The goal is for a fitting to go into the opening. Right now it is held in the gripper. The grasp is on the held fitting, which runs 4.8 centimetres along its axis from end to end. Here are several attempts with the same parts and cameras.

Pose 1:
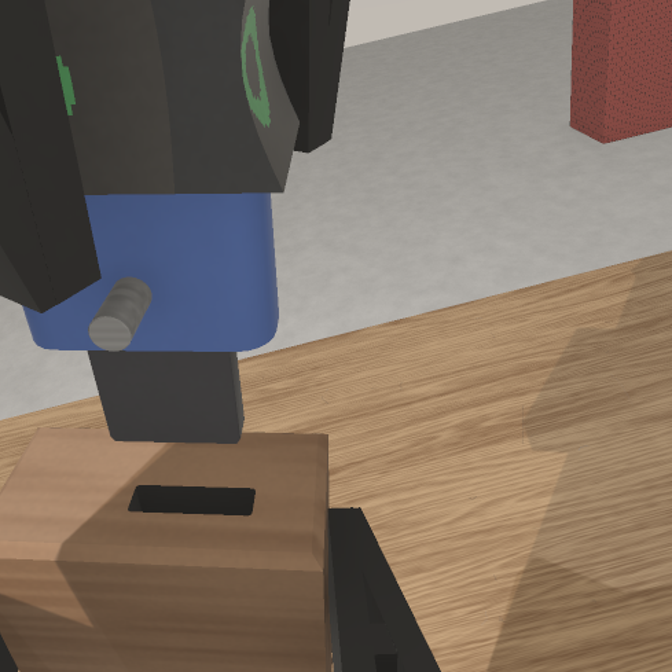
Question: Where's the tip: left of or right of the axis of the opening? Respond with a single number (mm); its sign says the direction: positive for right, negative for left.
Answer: -0.1
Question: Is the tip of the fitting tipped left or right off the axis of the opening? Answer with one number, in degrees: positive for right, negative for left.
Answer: 0
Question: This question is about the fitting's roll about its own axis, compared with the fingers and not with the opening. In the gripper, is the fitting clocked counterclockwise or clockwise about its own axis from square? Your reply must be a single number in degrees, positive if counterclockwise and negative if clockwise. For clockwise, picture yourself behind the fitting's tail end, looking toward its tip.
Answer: 28
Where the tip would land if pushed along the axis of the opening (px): [191, 499]

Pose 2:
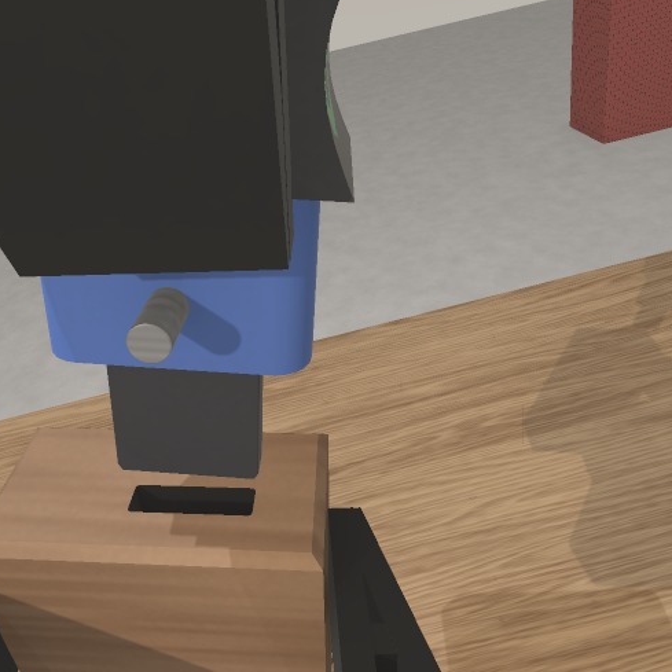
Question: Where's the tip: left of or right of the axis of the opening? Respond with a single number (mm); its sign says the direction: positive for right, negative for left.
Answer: 0.6
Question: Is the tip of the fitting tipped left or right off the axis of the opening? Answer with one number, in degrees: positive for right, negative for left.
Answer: -6
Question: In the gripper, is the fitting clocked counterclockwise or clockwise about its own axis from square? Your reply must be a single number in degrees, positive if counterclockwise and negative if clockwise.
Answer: 0
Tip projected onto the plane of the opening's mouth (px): [204, 533]

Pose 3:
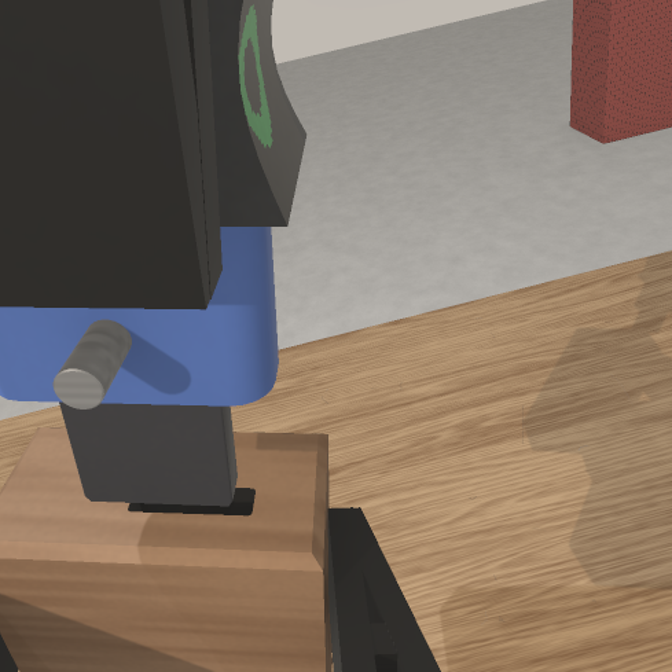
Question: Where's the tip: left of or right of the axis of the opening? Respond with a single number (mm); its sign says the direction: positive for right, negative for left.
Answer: -2.7
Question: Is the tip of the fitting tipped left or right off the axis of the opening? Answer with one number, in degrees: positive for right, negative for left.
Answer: -1
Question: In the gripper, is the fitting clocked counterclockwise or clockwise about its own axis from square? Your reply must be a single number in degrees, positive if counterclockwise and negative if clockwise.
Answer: 0
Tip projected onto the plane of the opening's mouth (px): [180, 566]

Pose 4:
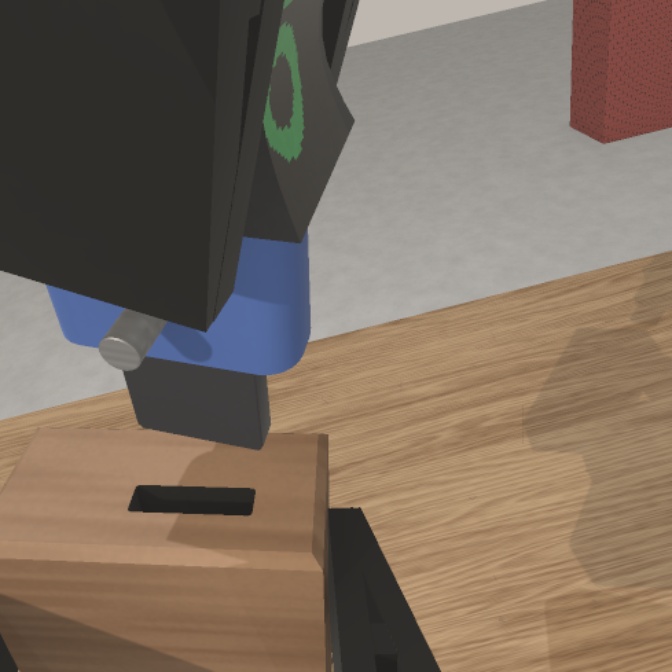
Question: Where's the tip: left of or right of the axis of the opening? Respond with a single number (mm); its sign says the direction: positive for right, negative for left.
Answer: 2.7
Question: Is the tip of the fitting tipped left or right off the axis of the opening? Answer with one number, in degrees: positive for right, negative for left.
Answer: 1
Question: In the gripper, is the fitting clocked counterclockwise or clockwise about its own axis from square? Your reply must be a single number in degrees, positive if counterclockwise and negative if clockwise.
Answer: 0
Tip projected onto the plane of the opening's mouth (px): [216, 501]
